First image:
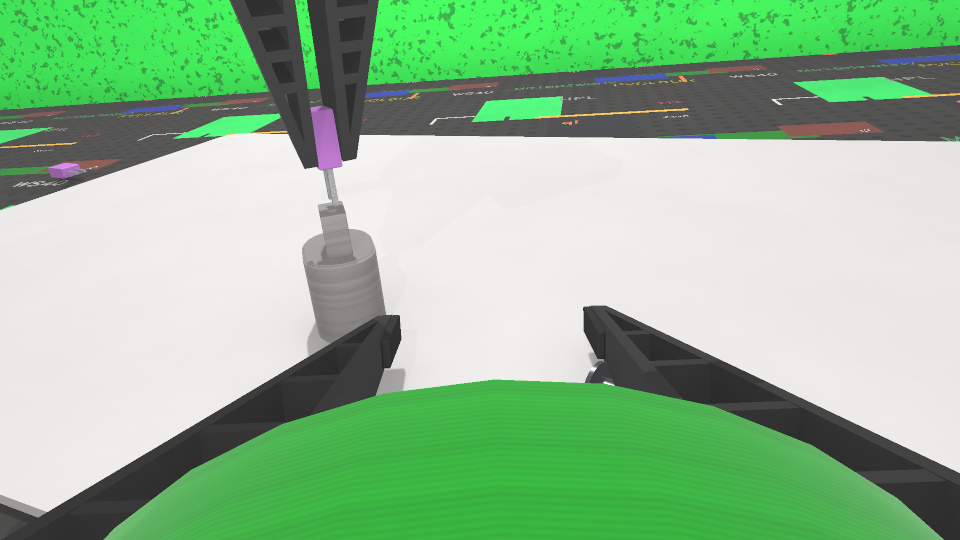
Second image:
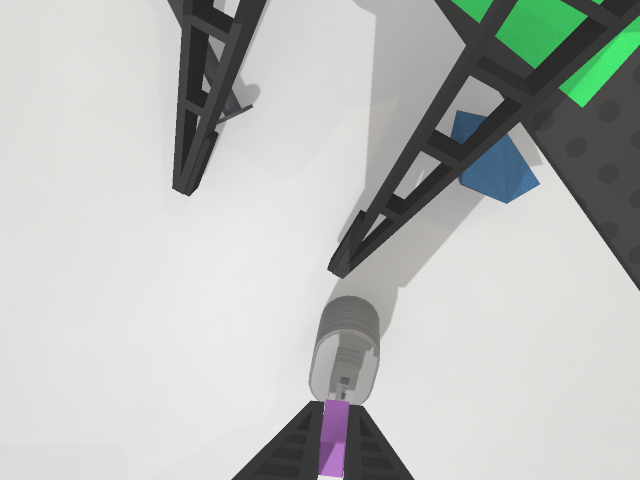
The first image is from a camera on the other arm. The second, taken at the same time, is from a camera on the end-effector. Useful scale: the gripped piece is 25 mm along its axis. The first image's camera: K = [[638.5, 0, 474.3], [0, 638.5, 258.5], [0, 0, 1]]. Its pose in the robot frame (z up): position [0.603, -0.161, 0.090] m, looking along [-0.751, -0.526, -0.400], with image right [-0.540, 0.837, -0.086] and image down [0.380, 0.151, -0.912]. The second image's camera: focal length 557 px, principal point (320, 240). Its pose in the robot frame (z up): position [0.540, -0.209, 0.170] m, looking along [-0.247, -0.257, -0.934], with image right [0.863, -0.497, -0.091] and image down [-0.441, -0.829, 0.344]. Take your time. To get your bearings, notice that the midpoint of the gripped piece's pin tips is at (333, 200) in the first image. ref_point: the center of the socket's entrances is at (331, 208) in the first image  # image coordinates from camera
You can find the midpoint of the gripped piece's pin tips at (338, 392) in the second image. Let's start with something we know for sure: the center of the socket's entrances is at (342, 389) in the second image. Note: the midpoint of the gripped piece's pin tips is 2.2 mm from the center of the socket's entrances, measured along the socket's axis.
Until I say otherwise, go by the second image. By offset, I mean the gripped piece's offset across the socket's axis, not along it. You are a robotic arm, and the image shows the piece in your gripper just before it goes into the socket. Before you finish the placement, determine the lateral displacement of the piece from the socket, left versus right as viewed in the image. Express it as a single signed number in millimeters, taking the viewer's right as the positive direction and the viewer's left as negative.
-1 mm
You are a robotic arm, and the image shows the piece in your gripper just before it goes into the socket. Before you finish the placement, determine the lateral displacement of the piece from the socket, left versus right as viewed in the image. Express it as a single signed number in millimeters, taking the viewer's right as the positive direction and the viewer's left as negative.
-1 mm
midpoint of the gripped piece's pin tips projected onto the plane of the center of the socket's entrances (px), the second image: (339, 388)
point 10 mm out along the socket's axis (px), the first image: (324, 173)
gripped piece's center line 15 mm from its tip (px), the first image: (323, 145)
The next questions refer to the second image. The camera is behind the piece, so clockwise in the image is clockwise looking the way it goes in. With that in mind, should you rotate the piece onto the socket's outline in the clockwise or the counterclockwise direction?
Rotate it in the clockwise direction.
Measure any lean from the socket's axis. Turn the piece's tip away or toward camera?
away
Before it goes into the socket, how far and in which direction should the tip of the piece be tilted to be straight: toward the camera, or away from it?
3.5° away from the camera
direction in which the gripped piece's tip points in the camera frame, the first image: [0.10, 0.93, 0.34]
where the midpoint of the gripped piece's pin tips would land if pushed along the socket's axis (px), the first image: (335, 208)
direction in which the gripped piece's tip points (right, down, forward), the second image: [0.10, -0.40, 0.91]
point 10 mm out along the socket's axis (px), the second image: (340, 411)
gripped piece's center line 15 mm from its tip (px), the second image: (334, 431)
